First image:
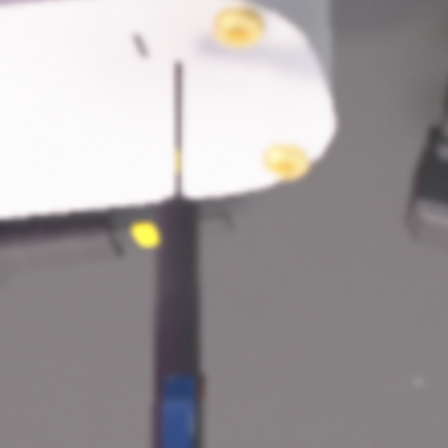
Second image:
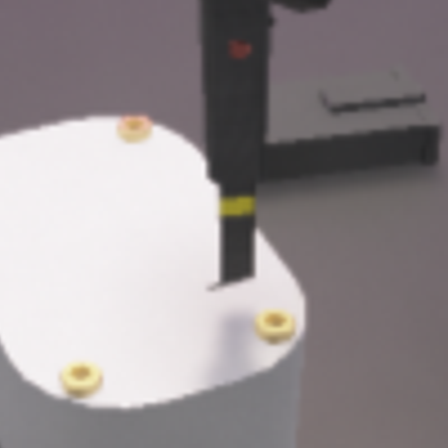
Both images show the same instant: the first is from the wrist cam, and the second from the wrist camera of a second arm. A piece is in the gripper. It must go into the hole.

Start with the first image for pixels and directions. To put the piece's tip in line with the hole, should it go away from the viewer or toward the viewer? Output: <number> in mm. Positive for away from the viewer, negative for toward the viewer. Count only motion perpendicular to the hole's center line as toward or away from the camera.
0.8

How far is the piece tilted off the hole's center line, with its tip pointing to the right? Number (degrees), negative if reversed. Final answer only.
-1

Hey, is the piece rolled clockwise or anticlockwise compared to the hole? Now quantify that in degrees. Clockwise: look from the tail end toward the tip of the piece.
Unclear from this view: probably between 36 degrees clockwise and 5 degrees clockwise. A closer look or another angle would help.

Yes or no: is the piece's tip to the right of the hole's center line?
yes

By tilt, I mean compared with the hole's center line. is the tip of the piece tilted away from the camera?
no

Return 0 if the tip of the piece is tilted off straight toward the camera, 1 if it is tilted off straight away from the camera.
0
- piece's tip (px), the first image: (178, 71)
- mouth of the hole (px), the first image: (140, 46)
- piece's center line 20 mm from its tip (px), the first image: (177, 282)
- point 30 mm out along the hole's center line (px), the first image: (129, 359)
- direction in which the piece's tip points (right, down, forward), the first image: [-0.04, -0.87, 0.48]
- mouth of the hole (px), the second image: (223, 284)
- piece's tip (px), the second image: (236, 279)
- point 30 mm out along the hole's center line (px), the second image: (229, 39)
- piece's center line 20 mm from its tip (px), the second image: (235, 120)
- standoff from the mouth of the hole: 3.1 mm
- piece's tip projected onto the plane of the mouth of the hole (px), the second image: (236, 302)
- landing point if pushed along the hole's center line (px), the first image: (178, 42)
